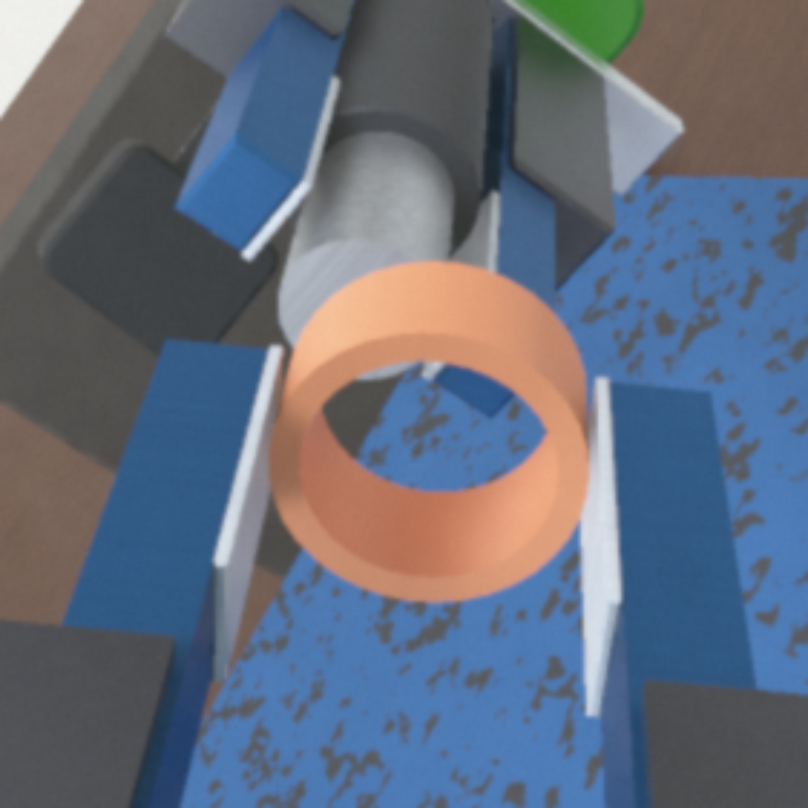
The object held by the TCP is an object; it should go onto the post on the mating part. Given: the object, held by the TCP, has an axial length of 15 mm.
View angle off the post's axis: 32°
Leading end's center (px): (437, 393)
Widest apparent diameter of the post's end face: 165 px
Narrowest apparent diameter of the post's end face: 139 px
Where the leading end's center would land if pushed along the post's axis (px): (451, 250)
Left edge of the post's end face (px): (278, 299)
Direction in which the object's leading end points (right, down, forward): [0.03, -0.44, 0.90]
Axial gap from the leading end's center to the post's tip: 0.0312 m
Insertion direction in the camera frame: [0.03, -0.49, 0.87]
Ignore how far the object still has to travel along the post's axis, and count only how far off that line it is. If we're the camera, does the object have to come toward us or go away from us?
away from us
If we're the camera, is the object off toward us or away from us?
toward us
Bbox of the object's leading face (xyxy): [289, 260, 586, 515]
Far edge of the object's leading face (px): (418, 513)
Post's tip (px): (360, 310)
